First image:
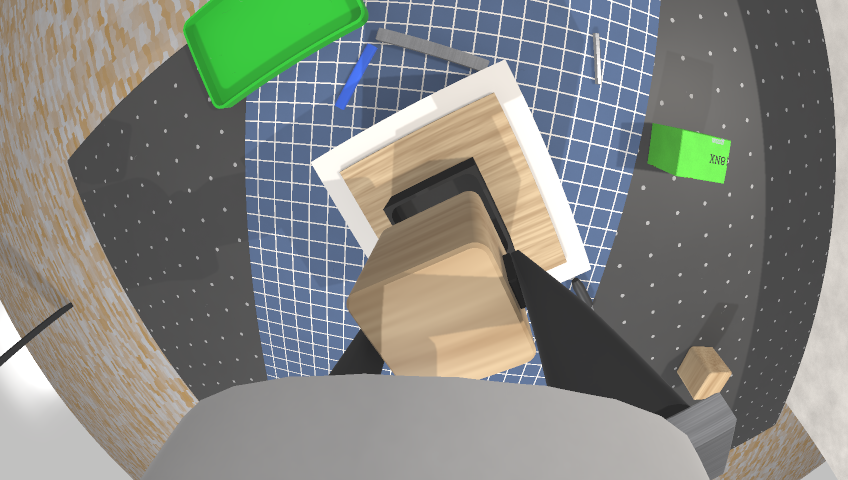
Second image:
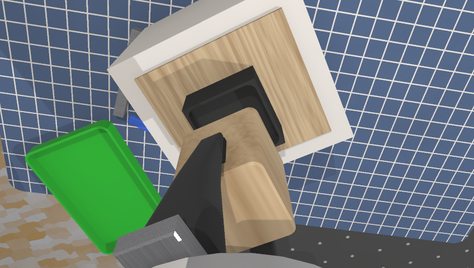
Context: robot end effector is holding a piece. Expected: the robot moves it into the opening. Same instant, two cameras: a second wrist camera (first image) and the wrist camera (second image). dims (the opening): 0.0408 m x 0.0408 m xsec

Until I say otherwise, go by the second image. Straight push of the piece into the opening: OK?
Yes. It's lined up and straight, so guide it straight in.
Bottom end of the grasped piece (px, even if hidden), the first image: x=448, y=255
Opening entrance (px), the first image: x=450, y=231
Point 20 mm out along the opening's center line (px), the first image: x=449, y=250
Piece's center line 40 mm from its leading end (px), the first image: x=445, y=316
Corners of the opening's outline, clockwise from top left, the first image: x=387, y=211, x=473, y=169, x=511, y=251, x=430, y=285
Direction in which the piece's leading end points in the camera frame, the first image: [0.09, -0.38, 0.92]
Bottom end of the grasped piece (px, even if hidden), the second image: x=234, y=151
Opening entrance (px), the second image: x=234, y=127
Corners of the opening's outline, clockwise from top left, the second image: x=185, y=112, x=252, y=82, x=281, y=141, x=219, y=166
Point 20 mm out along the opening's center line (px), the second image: x=234, y=145
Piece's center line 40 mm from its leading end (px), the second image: x=233, y=202
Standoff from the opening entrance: 25.4 mm
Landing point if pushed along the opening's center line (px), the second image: x=234, y=127
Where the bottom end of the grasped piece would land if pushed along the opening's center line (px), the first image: x=450, y=231
